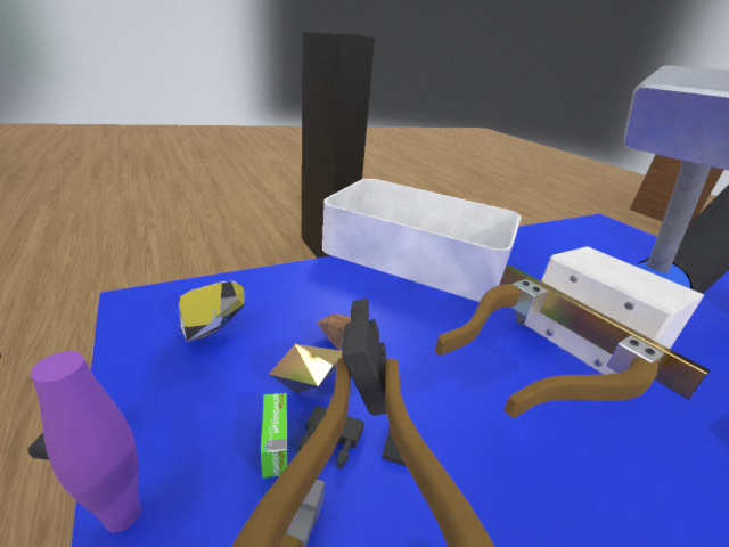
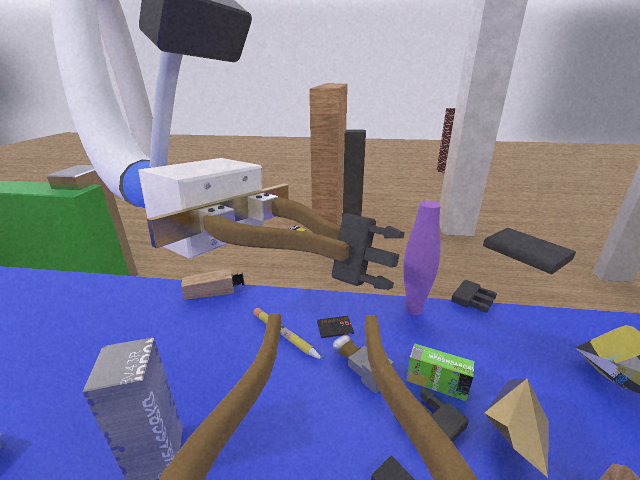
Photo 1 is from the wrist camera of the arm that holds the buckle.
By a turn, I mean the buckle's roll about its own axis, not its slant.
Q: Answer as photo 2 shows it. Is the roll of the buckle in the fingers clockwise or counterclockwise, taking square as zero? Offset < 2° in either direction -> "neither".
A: clockwise
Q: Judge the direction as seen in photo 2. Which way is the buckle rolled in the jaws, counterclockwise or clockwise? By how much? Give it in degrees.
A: clockwise, 18°
